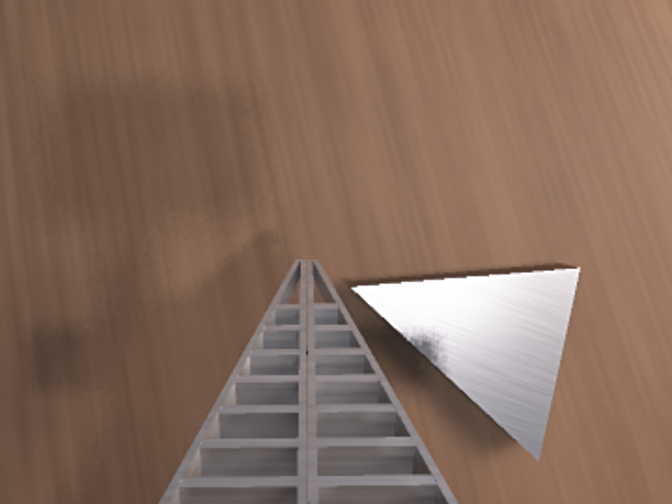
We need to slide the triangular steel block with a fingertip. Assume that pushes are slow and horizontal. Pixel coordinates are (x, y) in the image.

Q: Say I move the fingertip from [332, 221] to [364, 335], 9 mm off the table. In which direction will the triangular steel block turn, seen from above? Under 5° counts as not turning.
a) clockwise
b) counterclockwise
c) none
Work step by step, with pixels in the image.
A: In the image, it goes mostly down.
The center of mass is at [482, 331].
The push's line passes left of the center of mass.
Pushing down, left of the center of mass, turns it counterclockwise.
Answer: b
